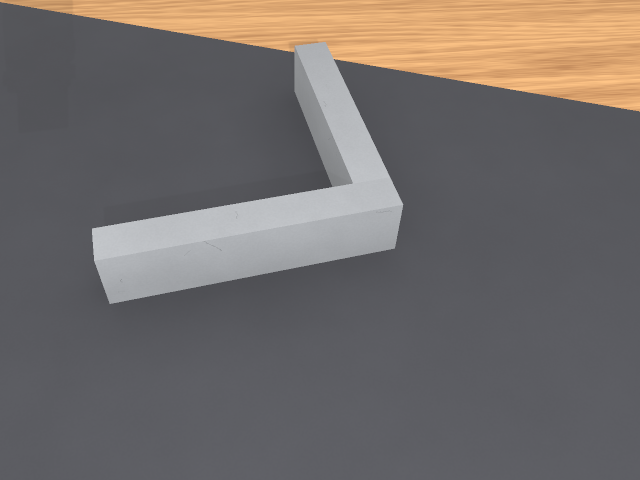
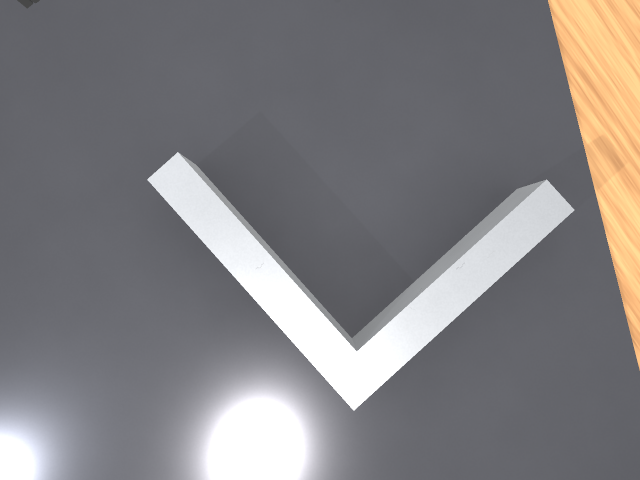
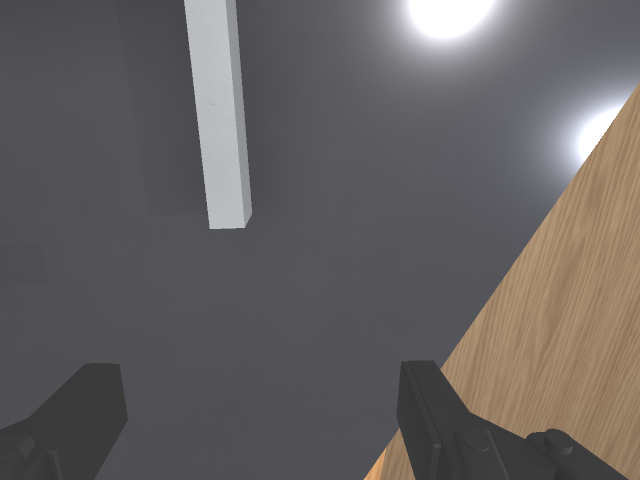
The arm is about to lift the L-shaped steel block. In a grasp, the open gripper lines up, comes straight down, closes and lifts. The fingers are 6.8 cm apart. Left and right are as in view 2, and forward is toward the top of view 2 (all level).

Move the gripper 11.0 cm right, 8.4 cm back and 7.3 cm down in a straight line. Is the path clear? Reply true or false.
true
